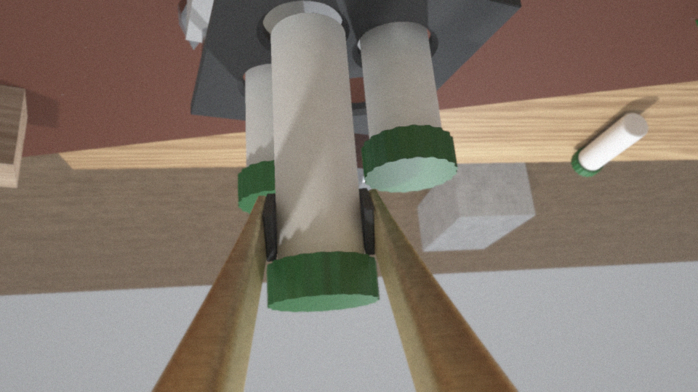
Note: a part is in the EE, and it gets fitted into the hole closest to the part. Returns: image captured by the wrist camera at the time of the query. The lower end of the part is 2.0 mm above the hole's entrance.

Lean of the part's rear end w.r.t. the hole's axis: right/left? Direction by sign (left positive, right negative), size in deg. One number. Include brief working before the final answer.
Leading end at (308, 34)
50 mm back along its center line: (317, 188)
If it were straight, that would be at (317, 188)
The difference has a component of 0.0 px right
At about 3.7 px/mm, that's 0.0 / 3.7 = 0.0 mm
Its rear end leans asin(0.0 / 50) = 0° that way
Answer: 0
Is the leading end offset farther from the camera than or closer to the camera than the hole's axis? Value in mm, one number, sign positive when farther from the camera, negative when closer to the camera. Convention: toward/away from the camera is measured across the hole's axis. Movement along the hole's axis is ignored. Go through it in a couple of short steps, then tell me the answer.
Leading end at (308, 34), hole at (303, 32)
Gap along the axis ≈ 2.0 mm
Pushed straight in, it lands at (307, 29)
Its miss has a component of 3.2 px closer to the camera
Scale that way ≈ 2.08 px/mm
Offset = 3.2 / 2.08 = 1.5 mm
Answer: -1.5
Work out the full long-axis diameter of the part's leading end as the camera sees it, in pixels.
67 px
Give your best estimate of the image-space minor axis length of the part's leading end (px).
42 px
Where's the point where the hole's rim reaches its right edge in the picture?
(343, 31)
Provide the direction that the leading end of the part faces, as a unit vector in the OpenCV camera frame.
[-0.08, -0.94, 0.33]
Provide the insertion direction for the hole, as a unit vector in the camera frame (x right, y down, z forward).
[-0.08, -0.94, 0.33]
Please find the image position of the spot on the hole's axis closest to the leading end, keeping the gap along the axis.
(303, 38)
